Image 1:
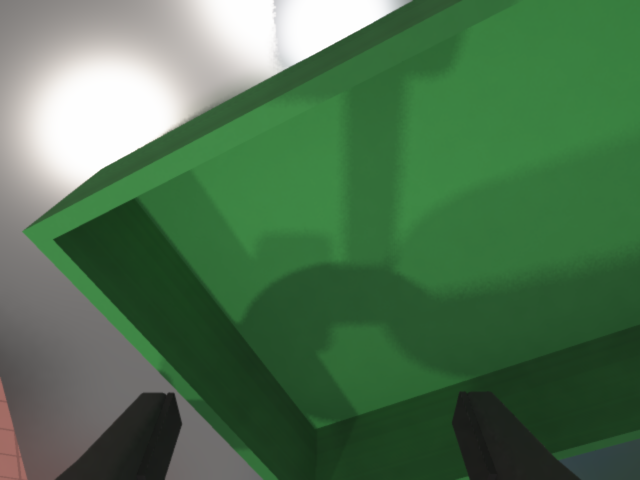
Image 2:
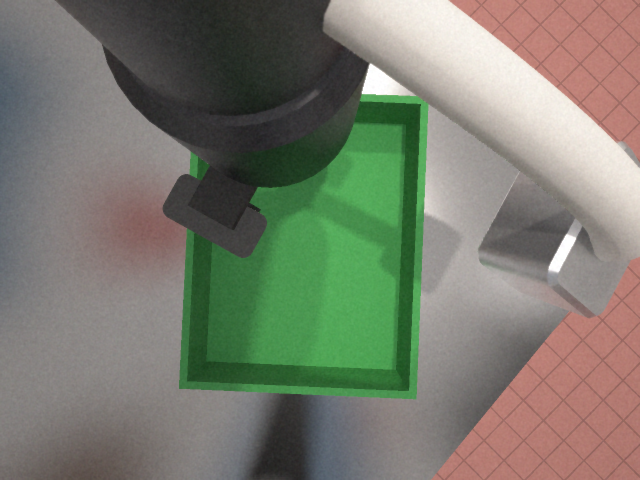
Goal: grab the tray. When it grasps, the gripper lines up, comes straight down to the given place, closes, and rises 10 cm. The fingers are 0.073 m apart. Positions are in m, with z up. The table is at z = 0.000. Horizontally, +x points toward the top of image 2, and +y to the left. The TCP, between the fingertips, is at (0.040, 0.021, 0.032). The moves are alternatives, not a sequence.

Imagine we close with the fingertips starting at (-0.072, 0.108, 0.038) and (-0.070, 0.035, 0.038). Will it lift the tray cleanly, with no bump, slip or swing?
No.

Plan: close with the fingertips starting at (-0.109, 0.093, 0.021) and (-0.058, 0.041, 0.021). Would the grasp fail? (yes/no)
no

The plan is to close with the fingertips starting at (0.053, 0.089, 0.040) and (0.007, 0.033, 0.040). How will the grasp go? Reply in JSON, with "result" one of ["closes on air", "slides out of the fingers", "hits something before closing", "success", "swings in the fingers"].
{"result": "closes on air"}

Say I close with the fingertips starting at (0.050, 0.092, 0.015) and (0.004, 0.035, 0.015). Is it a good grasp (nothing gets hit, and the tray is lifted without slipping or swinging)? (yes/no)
yes

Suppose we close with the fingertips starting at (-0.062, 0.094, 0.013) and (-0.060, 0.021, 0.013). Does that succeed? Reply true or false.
true

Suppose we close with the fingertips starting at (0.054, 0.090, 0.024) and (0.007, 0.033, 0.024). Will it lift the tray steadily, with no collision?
Yes

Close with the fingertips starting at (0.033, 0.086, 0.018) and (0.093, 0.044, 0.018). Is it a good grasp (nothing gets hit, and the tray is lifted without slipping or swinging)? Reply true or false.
false
